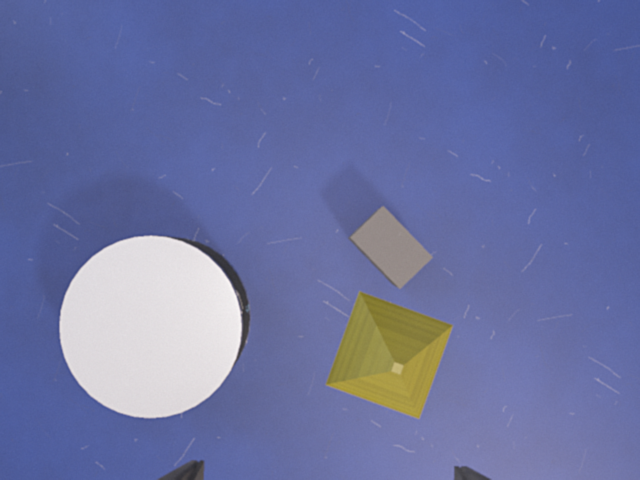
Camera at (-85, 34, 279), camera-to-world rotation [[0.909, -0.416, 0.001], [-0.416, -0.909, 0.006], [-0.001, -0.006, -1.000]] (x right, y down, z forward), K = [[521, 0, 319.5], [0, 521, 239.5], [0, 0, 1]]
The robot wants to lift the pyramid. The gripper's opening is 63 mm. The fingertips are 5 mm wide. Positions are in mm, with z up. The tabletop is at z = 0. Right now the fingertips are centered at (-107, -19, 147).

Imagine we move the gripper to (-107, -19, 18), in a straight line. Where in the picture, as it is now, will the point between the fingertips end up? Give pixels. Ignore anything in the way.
(324, 358)

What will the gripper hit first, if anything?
The pyramid

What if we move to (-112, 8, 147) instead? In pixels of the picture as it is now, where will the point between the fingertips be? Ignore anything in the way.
(265, 383)

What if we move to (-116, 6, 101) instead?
(270, 355)

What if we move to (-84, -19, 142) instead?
(407, 427)

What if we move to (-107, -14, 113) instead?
(320, 410)
